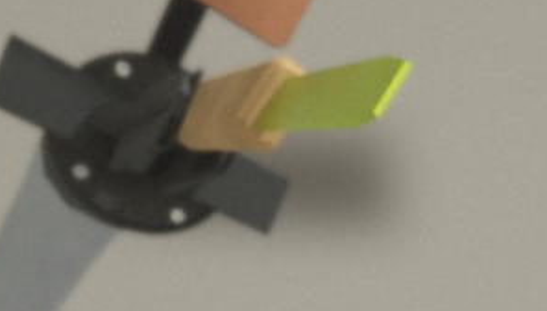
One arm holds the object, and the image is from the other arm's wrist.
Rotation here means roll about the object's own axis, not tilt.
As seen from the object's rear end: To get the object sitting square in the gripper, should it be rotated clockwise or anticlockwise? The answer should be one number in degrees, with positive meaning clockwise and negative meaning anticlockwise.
9
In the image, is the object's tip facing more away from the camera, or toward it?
toward
